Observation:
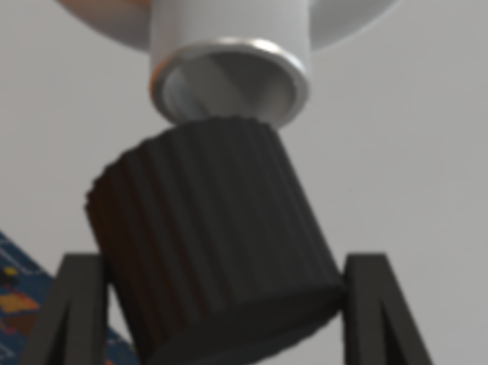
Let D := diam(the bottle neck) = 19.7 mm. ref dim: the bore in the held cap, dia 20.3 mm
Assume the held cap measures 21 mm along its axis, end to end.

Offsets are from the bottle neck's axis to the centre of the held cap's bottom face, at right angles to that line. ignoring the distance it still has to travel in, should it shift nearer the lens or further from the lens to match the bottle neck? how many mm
nearer the lens, 2.2 mm

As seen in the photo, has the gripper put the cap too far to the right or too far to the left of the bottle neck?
It has put it too far to the left.

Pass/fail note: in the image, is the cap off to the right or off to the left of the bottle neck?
Off to the left

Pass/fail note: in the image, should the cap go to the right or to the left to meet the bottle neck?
To the right

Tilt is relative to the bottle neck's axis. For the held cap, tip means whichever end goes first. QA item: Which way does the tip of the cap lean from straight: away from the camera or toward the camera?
The tip leans 4° toward the camera.

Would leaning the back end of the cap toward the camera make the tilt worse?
No

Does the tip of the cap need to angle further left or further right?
Further right

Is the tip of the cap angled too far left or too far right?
Too far left
